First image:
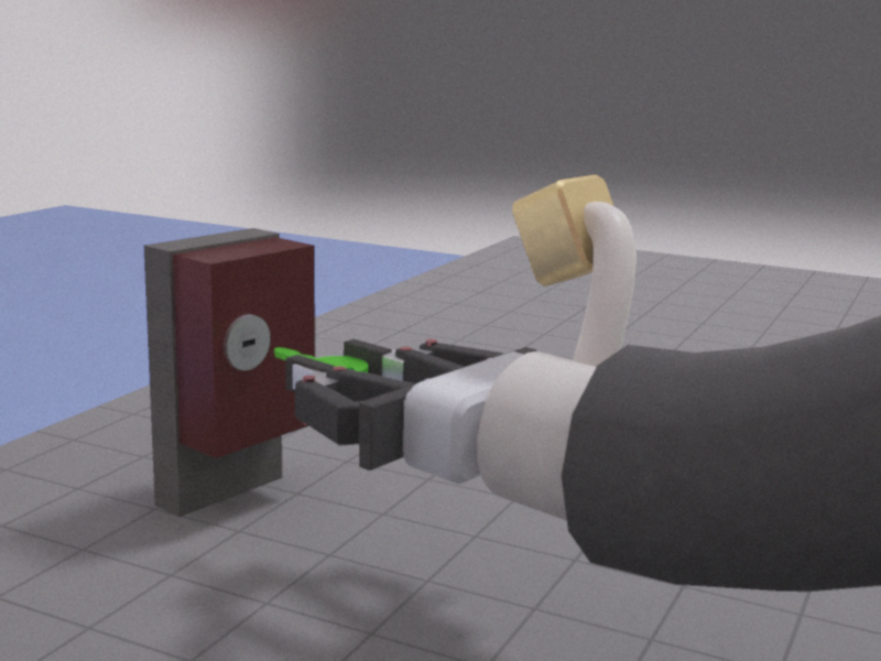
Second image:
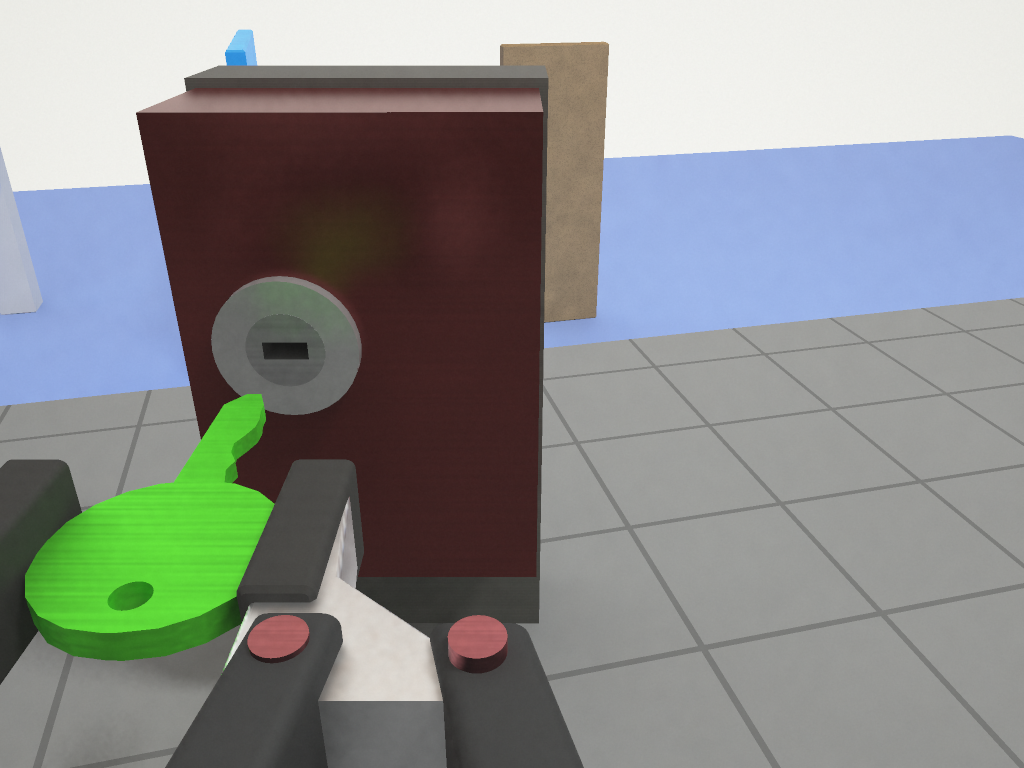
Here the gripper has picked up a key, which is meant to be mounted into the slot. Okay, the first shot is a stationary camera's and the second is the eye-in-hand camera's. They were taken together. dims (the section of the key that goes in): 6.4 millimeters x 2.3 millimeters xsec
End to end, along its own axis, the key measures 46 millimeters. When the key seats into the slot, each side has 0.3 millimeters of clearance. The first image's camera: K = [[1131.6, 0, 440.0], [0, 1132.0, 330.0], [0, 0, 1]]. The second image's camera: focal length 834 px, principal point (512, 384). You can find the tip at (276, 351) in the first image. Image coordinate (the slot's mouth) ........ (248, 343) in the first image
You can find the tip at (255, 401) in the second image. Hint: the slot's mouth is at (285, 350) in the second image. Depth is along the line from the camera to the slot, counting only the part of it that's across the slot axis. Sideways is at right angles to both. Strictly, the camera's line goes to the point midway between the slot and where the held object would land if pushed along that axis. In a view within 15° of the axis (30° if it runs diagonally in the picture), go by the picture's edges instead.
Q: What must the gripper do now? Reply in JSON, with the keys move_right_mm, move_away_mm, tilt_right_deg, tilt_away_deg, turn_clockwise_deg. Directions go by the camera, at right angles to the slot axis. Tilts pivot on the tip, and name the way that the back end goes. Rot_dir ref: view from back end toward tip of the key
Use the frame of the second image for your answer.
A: {"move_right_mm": 0.1, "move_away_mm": 0.2, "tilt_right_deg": 0, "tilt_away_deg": 0, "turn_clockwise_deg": 0}
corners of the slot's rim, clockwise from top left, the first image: (242, 341), (255, 337), (255, 344), (242, 348)
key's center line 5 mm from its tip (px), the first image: (285, 353)
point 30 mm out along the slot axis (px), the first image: (298, 358)
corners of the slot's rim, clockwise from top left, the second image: (261, 342), (306, 342), (309, 359), (264, 359)
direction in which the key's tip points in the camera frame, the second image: [0.00, -0.46, 0.89]
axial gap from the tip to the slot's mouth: 17.0 mm
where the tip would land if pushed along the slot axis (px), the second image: (285, 349)
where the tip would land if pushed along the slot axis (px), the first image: (249, 342)
